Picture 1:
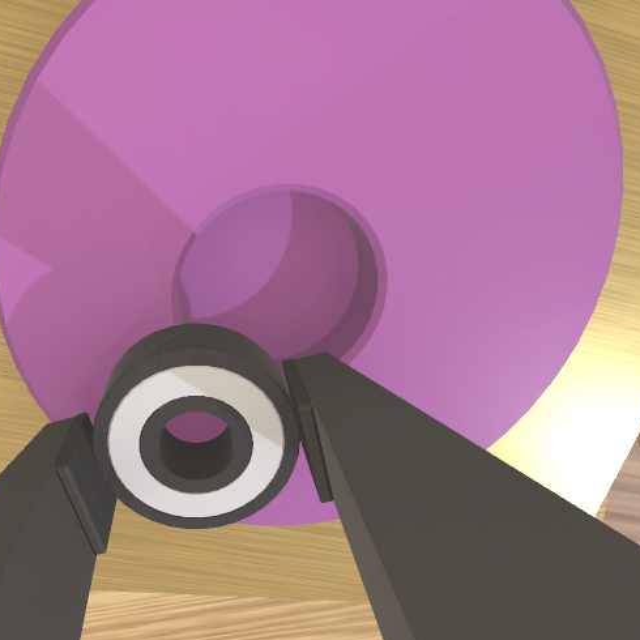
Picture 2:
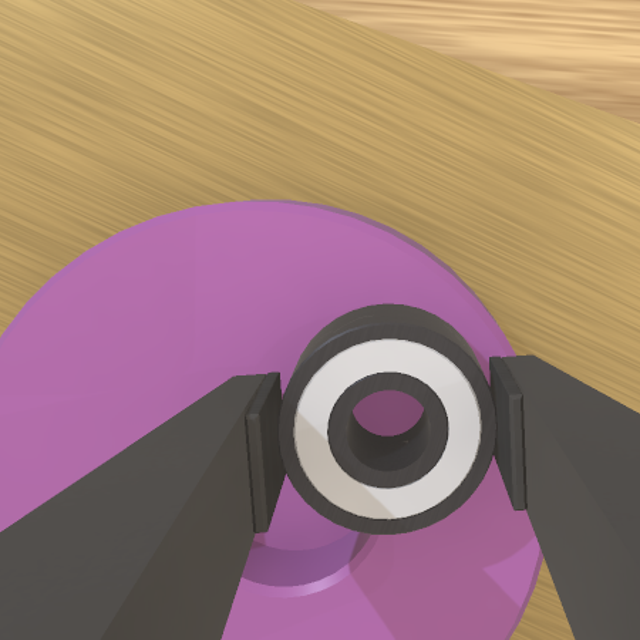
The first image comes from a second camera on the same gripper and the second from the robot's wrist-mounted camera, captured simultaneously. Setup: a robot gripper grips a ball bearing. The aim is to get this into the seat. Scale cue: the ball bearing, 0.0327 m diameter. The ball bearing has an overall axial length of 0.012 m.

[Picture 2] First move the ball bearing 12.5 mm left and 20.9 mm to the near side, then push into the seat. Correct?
Not yet. That move goes the wrong way. Tilt the ball bearing's tail end 3° left, pivoting on its leading end. Move the ball bearing 12.5 mm left and 20.9 mm to the far side. Then guide it straight in.
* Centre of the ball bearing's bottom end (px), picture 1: (195, 412)
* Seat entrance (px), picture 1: (279, 298)
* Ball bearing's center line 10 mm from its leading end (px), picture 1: (196, 440)
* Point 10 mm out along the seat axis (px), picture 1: (291, 319)
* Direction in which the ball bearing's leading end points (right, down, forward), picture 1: [0.00, -0.43, 0.90]
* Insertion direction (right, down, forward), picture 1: [-0.05, -0.46, 0.89]
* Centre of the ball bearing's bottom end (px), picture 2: (388, 400)
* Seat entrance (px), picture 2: (283, 496)
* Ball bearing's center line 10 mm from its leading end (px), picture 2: (388, 425)
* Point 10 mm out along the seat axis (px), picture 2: (270, 528)
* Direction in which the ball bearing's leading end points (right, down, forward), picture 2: [-0.06, -0.09, 0.99]
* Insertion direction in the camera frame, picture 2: [-0.03, -0.04, 1.00]
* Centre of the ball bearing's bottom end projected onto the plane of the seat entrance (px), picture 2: (388, 397)
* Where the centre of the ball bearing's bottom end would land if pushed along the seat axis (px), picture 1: (195, 409)
